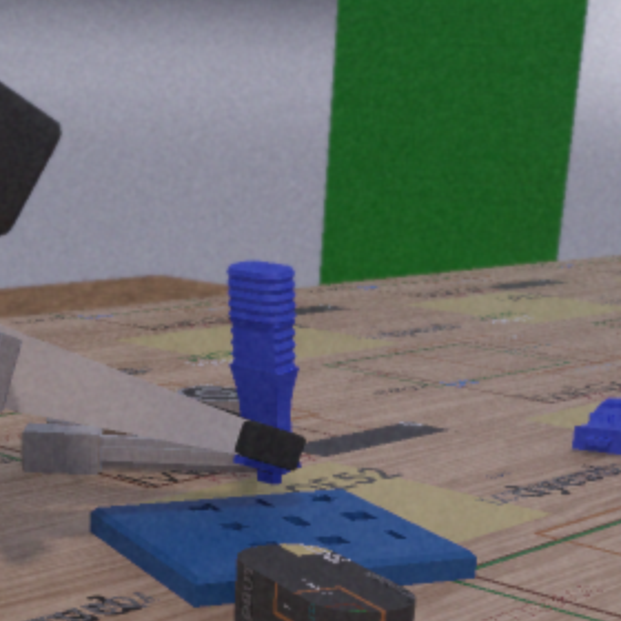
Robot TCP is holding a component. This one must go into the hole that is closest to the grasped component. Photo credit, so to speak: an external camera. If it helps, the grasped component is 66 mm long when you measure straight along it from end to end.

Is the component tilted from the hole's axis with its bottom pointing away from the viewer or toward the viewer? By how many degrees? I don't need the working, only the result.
7° away

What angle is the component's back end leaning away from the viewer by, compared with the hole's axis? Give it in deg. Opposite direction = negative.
-7

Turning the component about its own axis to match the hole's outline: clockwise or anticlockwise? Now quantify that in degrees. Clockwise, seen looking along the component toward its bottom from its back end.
Hard to tell from this view: probably between 27° clockwise and 7° anticlockwise. A closer look or another angle would help.

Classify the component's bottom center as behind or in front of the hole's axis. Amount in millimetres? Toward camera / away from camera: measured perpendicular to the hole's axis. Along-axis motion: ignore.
Hard to tell from this view: probably between 9.0 mm in front and 3.0 mm behind. I'd look again from closer, or from another side.

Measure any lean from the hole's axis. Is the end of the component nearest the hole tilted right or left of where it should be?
right

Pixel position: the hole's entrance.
[264, 503]

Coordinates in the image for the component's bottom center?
[267, 481]

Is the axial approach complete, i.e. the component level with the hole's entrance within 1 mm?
no

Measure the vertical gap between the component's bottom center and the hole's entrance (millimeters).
6.6

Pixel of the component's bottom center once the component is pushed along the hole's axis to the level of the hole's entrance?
[266, 502]

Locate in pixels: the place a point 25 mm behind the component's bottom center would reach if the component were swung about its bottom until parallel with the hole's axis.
[272, 401]
